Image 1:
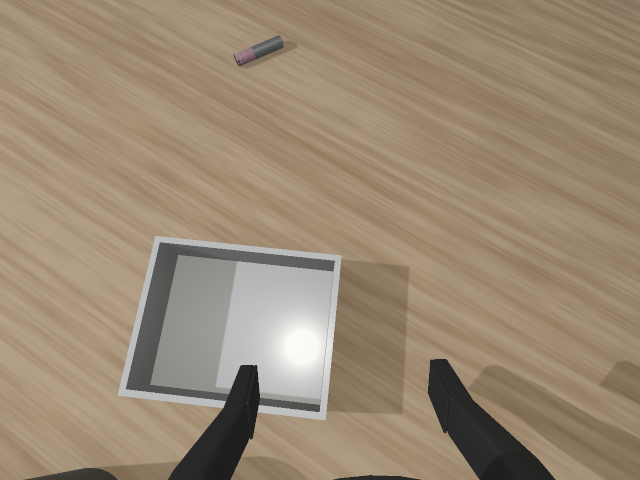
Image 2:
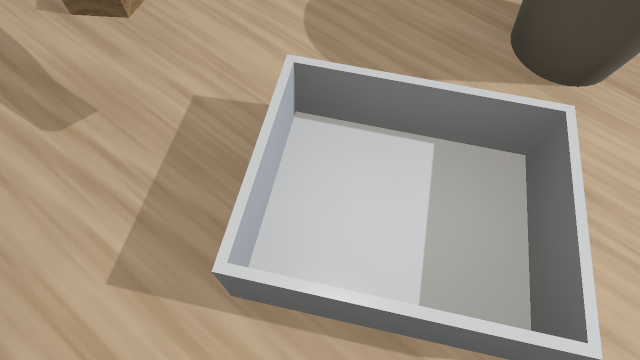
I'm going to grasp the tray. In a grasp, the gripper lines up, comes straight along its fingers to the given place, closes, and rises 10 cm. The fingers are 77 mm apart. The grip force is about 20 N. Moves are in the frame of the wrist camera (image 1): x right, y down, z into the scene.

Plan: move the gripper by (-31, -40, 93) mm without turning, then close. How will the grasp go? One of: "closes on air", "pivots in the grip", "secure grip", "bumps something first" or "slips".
secure grip

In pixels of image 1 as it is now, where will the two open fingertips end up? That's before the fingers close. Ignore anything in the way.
(235, 275) and (346, 272)
